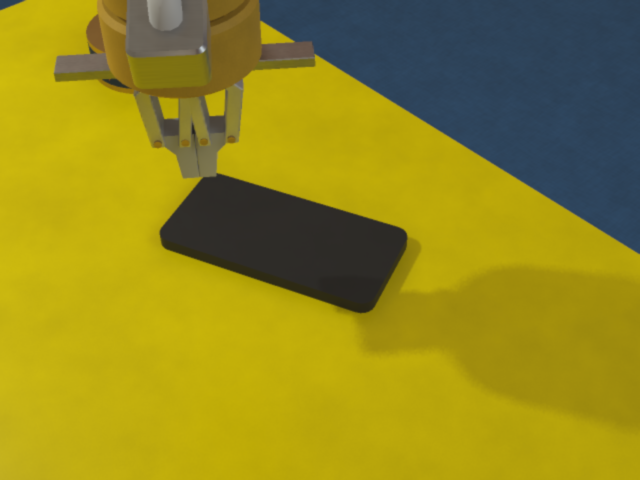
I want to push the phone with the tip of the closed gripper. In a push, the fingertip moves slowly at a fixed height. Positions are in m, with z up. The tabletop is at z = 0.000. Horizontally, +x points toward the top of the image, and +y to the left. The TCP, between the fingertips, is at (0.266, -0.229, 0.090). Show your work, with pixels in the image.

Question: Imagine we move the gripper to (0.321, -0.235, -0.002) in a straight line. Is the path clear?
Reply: Path of the gripper's tip: (199, 168) to (227, 219)
Height above the table: 0.090 m to -0.002 m
After 0.096 m, a finger hits the phone at (211, 222).
Answer: No.
